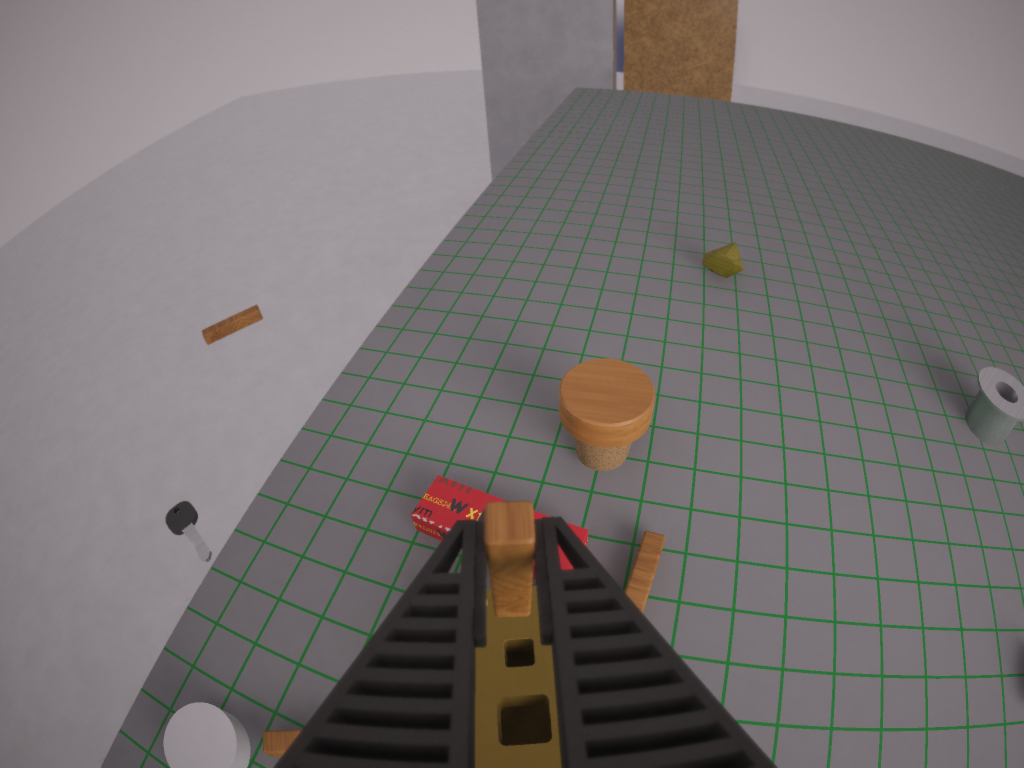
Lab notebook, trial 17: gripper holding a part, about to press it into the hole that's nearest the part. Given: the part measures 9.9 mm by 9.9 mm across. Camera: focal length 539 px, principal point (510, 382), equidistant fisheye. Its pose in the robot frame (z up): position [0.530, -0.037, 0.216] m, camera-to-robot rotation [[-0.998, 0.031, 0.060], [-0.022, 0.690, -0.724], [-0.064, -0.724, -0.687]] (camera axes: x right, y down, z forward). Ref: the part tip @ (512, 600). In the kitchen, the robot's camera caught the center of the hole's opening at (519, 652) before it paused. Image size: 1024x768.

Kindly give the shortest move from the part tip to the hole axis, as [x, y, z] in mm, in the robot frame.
[0.1, 1.7, 0.0]

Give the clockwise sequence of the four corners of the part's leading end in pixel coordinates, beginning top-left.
(496, 587), (526, 586), (528, 614), (496, 615)

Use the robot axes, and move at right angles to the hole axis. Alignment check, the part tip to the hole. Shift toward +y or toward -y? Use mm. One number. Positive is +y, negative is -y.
+1.7

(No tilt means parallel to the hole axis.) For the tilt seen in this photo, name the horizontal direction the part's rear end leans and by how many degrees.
Right, 2°

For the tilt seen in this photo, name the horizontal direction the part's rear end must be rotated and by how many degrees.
Left, 2°

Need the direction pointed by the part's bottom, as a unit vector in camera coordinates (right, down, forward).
[0.01, 0.67, 0.74]

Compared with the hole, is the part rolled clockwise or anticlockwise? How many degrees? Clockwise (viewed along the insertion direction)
Clockwise, 2°

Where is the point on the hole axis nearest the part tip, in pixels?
(511, 606)

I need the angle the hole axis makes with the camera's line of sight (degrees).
18°

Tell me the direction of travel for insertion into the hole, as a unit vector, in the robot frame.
[0.00, 0.00, -1.00]

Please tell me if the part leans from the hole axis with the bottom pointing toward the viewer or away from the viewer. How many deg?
Away, 5°

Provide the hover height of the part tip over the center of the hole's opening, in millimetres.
42.9 mm

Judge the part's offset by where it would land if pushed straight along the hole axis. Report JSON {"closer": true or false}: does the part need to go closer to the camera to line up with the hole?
{"closer": true}

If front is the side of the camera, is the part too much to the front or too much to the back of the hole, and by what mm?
Too much to the back, 1.7 mm.

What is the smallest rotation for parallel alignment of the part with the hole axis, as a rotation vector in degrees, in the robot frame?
[4, 3, 0]

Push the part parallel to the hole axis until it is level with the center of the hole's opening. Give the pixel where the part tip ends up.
(519, 648)
